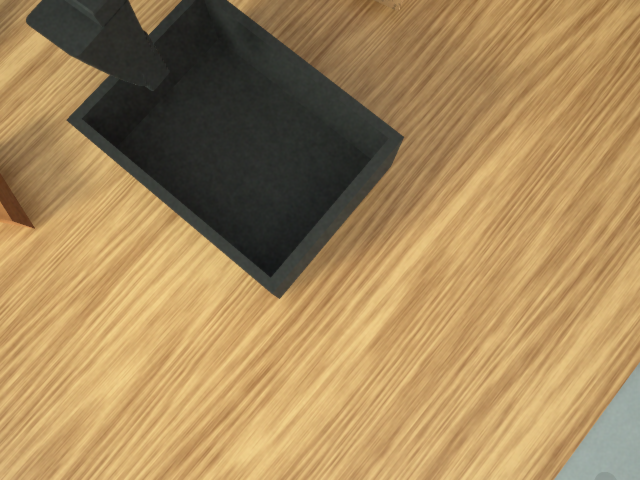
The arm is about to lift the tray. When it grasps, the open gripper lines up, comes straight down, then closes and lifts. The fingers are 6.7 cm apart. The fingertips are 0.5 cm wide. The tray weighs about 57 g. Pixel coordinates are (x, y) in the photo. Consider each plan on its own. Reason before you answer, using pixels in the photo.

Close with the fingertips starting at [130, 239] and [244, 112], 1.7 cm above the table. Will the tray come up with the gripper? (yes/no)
Way in: clear.
The fingers overlap it by 1.8 cm from their tips.
Width at the pads: 0.3 cm
Once gripped, the pads press on it head-on.
Weight: about 57 g
Center of mass: [243, 149], 3.5 cm horizontally from the middle of where it's gripped
The pads can hold that.
Answer: yes

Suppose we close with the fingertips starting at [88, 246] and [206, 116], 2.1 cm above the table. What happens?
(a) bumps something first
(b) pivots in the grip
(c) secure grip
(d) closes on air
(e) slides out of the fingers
Way in: clear.
The fingers overlap it by 1.3 cm from their tips.
Width at the pads: 0.3 cm
Once gripped, the pads press on it head-on.
Weight: about 57 g
Center of mass: [243, 149], 3.9 cm horizontally from the middle of where it's gripped
The pads can hold that.
Answer: c

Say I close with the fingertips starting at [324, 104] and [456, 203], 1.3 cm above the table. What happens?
Way in: a finger hits the tray at [319, 84].
Answer: A finger hits the tray on the way in.

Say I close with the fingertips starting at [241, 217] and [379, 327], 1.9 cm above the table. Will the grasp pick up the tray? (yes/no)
Way in: clear.
The fingers overlap it by 1.5 cm from their tips.
Width at the pads: 0.3 cm
Once gripped, the pads press on it head-on.
Weight: about 57 g
Center of mass: [243, 149], 5.3 cm horizontally from the middle of where it's gripped
The pads can hold that.
Answer: yes

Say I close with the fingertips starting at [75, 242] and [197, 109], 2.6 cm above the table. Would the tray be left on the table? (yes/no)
Way in: clear.
The fingers overlap it by 0.8 cm from their tips.
Width at the pads: 0.3 cm
Once gripped, the pads press on it head-on.
Weight: about 57 g
Center of mass: [243, 149], 4.0 cm horizontally from the middle of where it's gripped
The pads can hold that.
Answer: no
